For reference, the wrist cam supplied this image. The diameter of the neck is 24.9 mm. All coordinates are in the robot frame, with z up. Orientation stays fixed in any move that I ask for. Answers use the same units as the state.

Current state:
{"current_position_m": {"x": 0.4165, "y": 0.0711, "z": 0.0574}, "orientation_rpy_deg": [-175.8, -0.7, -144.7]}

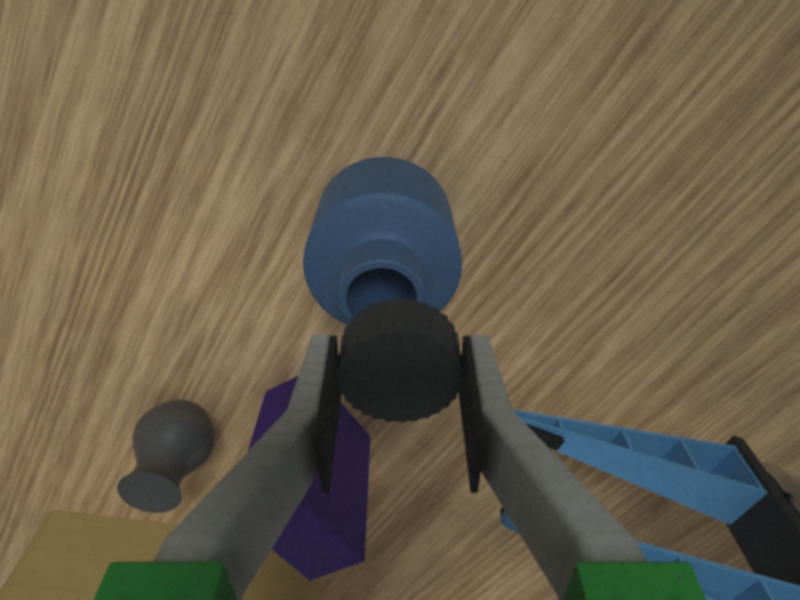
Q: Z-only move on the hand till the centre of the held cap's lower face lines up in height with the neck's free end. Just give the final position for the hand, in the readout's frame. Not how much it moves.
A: {"x": 0.4165, "y": 0.0711, "z": 0.0400}
